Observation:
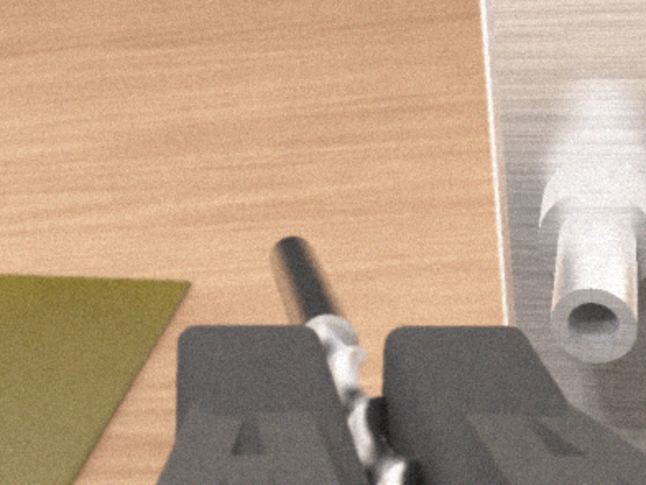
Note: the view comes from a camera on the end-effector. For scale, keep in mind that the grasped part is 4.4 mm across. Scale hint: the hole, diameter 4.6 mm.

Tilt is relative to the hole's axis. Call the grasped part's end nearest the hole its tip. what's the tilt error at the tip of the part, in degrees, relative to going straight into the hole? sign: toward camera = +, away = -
-18.0°

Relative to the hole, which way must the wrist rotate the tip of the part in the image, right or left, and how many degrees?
Right, 13.2 degrees

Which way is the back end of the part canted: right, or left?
It's canted right.

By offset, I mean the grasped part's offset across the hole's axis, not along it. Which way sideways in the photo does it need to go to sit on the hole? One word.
right

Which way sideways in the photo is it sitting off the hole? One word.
left

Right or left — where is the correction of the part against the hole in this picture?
Right

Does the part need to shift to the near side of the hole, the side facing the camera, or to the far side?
far

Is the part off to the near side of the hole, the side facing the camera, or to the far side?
near
